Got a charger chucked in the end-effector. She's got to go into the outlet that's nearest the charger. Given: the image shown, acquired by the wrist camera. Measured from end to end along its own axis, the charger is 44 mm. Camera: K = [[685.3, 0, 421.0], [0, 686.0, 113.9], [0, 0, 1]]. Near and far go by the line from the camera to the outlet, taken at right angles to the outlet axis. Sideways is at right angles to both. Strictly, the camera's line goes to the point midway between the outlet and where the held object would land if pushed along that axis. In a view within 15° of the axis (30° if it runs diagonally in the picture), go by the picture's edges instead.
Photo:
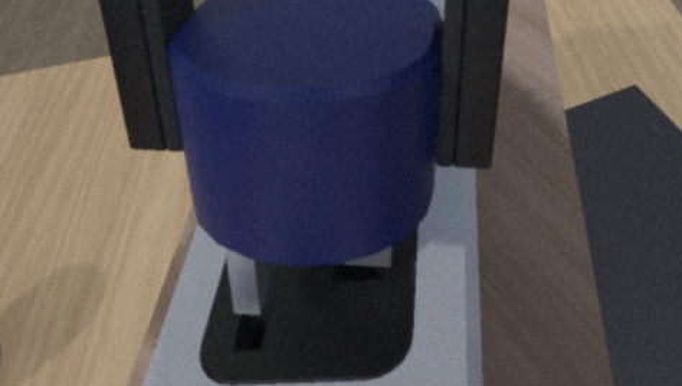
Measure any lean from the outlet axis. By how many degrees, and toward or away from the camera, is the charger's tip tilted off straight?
7 degrees, toward the camera.
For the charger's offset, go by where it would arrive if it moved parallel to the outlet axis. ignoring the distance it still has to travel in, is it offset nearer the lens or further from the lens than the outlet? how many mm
nearer the lens, 0.9 mm
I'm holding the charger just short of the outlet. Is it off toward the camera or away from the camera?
It's off toward the camera.
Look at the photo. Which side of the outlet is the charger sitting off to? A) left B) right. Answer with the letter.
B
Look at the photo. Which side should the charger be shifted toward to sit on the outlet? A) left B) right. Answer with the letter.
A
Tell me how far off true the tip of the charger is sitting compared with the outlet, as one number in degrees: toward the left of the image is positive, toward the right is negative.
14°
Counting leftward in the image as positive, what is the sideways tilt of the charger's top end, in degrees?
-14°
